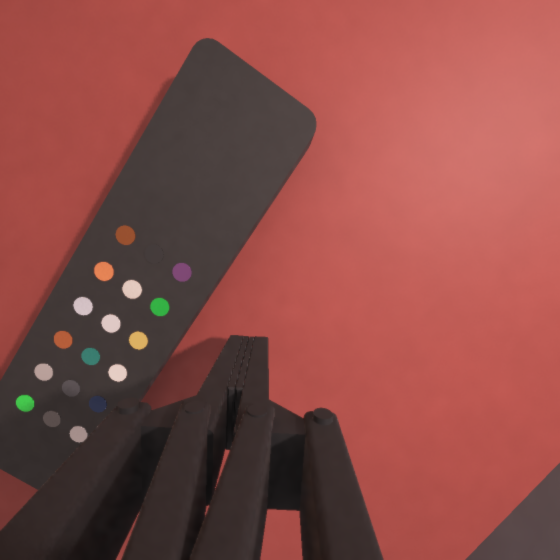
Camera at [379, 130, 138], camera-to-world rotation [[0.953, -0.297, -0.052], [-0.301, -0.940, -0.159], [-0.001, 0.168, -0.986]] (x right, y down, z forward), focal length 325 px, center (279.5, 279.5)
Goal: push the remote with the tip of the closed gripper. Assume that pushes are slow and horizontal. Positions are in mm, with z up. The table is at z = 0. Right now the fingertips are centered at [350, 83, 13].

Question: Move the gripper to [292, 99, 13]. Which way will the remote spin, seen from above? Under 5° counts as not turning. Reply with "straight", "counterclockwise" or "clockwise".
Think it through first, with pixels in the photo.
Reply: The push goes from [248, 358] to [100, 363].
In the photo, it goes mostly left.
The center of mass is at [138, 292]. Projected to the push's height, it's at [134, 294].
The push's line passes below the center of mass.
Pushing left, below the center of mass, turns it clockwise.
Answer: clockwise
